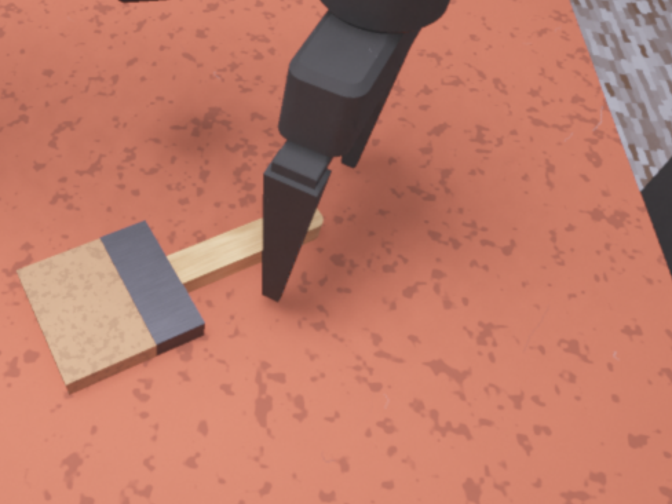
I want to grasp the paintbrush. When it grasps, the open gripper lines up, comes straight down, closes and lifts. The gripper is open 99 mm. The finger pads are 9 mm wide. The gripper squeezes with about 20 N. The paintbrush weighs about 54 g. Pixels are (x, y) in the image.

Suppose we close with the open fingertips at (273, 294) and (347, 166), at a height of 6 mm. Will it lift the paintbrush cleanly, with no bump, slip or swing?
No.
